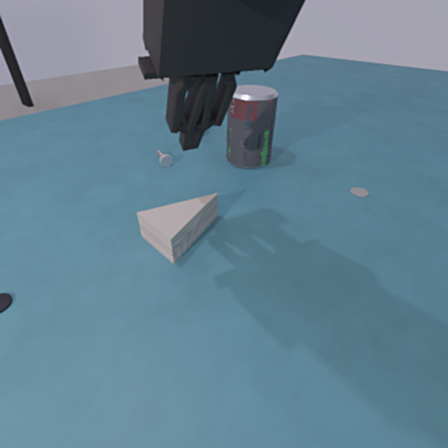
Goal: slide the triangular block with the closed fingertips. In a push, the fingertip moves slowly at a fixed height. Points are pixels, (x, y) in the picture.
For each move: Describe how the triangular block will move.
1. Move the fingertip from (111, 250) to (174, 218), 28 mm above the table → It slides along with almost no turn.
